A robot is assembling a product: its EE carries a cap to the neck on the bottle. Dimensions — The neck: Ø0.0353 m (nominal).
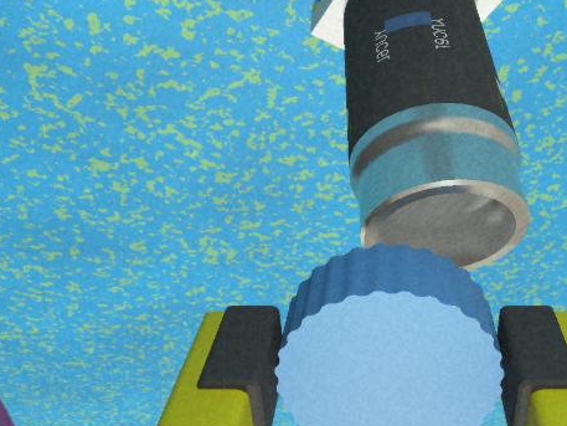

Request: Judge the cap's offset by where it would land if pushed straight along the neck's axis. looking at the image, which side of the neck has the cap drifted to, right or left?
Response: left

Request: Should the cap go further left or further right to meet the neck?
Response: right

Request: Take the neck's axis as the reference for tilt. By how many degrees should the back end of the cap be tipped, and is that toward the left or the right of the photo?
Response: 2°, toward the right.

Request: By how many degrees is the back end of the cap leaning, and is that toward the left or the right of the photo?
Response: 2°, toward the left.

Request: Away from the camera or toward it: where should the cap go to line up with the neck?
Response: Toward it

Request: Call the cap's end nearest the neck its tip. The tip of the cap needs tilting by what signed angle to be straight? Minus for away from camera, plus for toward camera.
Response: +24°

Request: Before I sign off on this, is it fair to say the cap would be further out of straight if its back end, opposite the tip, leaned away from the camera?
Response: No

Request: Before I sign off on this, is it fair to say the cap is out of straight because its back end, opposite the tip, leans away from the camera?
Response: No
